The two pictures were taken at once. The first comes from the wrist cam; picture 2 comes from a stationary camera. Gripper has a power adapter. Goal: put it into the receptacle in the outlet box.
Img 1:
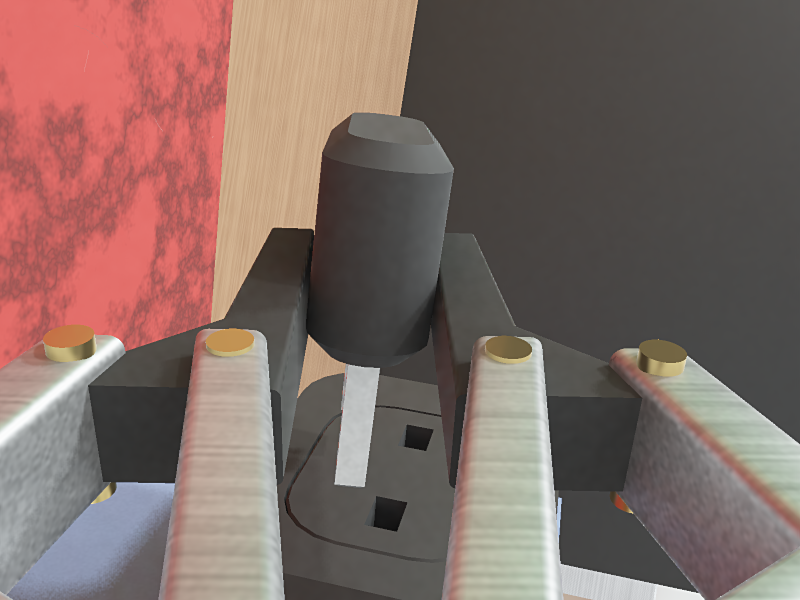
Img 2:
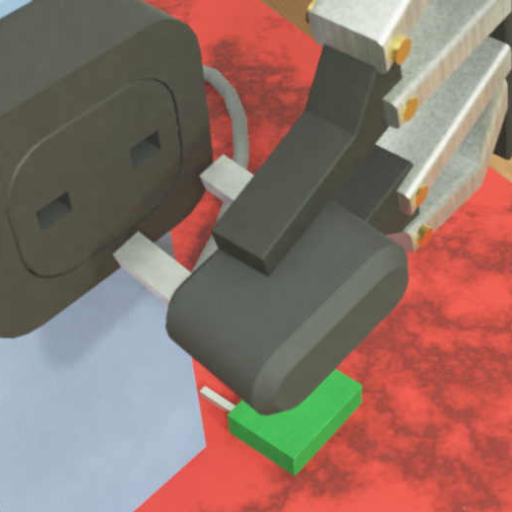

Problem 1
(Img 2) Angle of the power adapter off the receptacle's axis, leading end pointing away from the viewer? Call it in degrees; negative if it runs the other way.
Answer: 3.9
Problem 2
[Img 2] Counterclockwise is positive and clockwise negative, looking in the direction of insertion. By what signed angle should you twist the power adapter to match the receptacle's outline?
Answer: -14.1°
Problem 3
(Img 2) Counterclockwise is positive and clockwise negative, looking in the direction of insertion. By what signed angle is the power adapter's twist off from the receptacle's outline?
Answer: +14.1°
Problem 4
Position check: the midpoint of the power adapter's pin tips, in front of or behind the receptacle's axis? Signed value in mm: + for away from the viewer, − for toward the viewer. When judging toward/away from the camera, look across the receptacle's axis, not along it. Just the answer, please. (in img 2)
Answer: 9.8
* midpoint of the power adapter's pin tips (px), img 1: (351, 437)
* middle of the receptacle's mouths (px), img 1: (402, 472)
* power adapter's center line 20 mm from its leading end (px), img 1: (367, 312)
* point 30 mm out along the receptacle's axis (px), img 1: (419, 301)
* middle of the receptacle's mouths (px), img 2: (101, 179)
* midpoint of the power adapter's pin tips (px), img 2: (170, 208)
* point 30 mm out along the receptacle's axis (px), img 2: (216, 255)
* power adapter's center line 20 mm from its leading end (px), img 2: (240, 260)
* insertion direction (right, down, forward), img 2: [-0.75, -0.47, 0.47]
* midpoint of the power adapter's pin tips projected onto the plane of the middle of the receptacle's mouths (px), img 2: (136, 186)
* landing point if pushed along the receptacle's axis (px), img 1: (348, 490)
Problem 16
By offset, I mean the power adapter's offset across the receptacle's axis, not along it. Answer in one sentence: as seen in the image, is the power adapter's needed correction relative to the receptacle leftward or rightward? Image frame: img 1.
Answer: Its needed correction is rightward.
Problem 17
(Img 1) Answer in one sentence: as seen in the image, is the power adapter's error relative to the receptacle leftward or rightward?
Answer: Its error is leftward.
